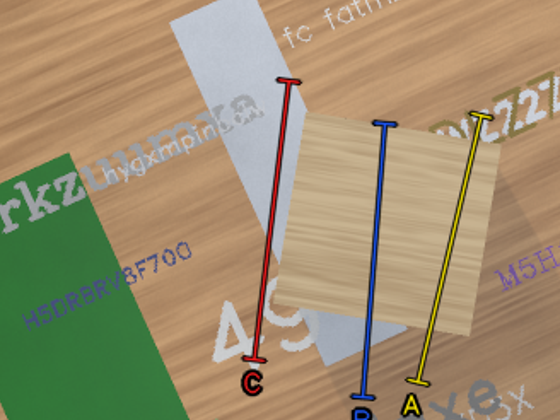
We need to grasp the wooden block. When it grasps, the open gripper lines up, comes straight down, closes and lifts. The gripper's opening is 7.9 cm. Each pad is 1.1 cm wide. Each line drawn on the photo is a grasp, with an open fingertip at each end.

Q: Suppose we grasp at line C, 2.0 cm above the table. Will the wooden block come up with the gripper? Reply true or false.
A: false
